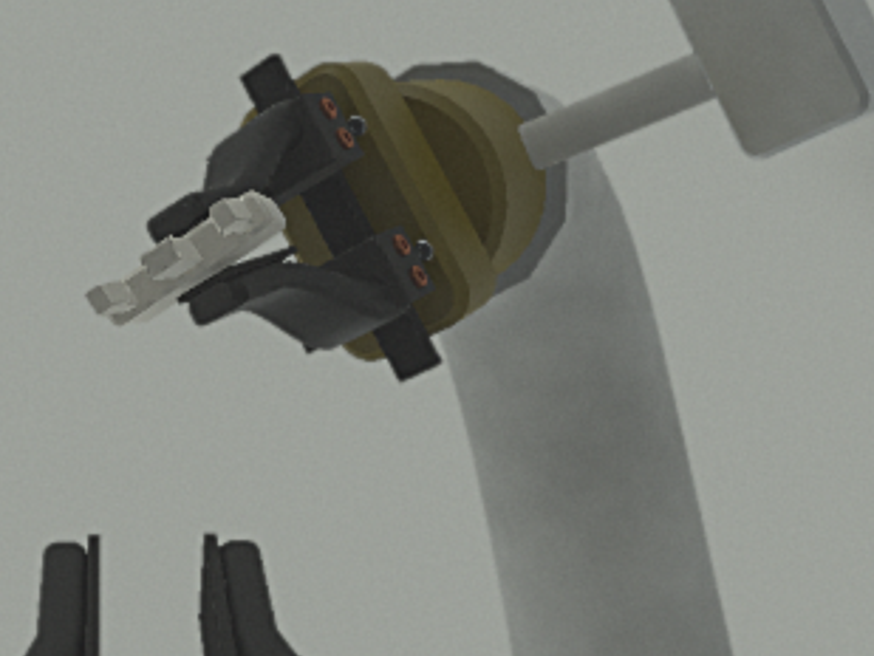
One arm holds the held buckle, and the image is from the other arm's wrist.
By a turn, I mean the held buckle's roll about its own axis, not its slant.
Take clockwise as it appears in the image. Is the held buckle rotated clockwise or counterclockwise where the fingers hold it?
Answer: Counterclockwise
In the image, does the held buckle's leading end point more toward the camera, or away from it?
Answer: Toward
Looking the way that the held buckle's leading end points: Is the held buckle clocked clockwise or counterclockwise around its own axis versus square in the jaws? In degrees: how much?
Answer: Clockwise, 6°
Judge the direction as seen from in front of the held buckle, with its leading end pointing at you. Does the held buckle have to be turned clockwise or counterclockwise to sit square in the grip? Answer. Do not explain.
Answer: Clockwise
